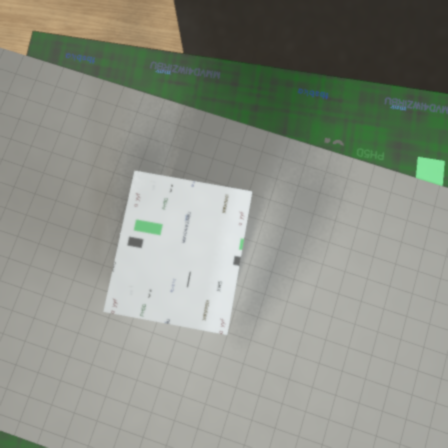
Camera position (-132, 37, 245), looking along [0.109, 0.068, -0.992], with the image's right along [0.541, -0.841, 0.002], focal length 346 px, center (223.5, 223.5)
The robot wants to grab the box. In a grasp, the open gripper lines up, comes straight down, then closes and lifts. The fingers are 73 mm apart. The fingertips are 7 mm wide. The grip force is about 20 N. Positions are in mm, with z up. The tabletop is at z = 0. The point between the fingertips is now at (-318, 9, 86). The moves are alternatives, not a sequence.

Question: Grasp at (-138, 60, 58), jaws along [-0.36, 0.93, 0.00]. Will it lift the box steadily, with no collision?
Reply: Yes.

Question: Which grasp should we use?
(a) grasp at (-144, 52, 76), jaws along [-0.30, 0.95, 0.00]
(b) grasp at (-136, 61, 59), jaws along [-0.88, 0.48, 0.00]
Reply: (a)

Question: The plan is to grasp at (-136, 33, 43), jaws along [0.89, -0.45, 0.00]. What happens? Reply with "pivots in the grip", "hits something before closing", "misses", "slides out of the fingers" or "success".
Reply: hits something before closing

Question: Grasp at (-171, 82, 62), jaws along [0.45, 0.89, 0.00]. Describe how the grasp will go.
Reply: It slips out as the fingers close.

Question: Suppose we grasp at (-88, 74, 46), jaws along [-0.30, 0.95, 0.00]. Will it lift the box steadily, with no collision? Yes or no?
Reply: No

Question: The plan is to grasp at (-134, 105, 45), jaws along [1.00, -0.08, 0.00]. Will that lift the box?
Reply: No

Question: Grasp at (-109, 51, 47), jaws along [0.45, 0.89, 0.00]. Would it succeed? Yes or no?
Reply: No

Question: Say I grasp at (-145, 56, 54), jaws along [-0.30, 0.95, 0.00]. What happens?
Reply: It's held firmly, and lifts cleanly.

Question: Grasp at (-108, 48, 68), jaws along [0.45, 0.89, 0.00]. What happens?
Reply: It slips out as the fingers close.
